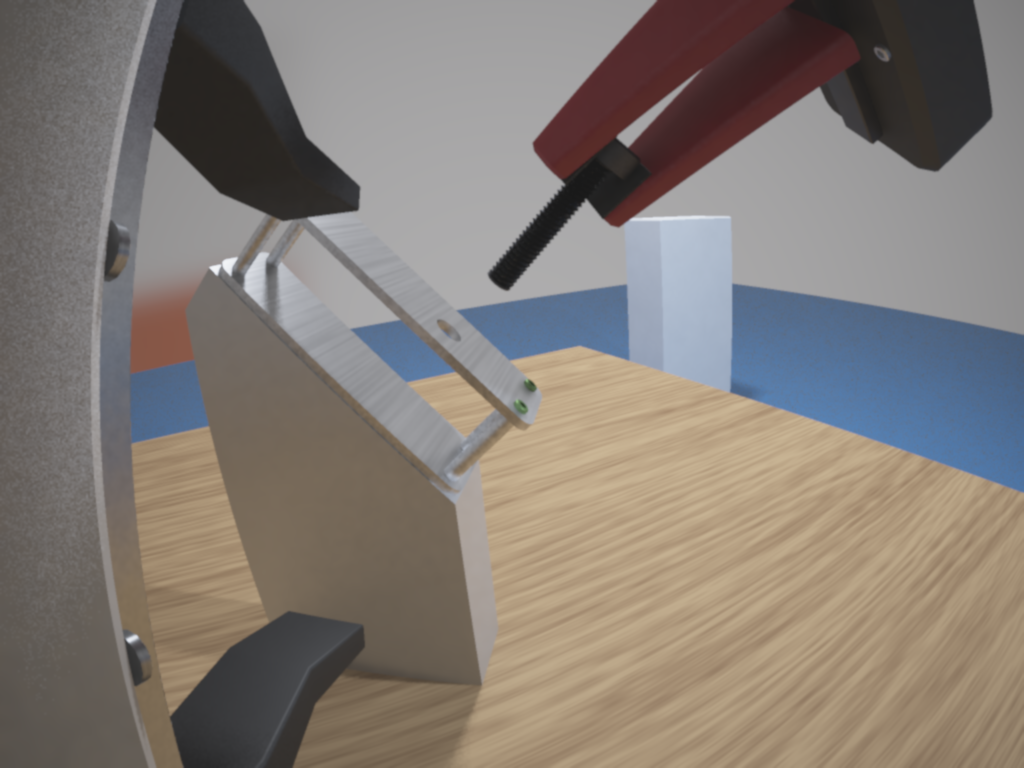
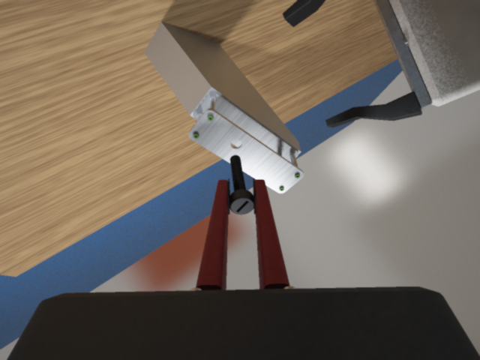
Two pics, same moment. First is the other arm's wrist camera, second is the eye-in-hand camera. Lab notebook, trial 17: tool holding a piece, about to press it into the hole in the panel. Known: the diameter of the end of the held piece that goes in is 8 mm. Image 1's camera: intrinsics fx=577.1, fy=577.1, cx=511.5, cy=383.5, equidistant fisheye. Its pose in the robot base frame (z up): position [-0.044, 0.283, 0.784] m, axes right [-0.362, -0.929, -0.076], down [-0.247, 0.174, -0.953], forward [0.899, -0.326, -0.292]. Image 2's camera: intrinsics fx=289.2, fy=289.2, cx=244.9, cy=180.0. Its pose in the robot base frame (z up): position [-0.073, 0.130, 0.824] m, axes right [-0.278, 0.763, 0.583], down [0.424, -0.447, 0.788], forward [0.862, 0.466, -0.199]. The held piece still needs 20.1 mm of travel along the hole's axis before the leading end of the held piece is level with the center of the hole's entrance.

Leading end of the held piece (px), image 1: (498, 281)
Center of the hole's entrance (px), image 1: (449, 330)
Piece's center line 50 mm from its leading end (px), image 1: (619, 141)
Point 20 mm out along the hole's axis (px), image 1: (495, 279)
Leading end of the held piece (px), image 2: (235, 159)
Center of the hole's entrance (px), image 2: (236, 144)
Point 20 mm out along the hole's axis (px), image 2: (236, 159)
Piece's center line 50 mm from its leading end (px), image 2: (242, 206)
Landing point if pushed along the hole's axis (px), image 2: (235, 143)
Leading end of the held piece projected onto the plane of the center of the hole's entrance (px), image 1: (451, 332)
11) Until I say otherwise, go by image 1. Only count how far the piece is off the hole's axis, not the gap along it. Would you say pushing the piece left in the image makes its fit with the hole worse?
No
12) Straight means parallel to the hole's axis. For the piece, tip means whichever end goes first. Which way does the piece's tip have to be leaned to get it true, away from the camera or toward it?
Toward
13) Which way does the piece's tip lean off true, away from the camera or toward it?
Away
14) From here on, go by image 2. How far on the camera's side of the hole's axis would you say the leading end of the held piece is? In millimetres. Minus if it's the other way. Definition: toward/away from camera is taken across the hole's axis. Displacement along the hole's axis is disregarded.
+0.6
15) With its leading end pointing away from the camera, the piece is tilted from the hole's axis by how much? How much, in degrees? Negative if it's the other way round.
+3
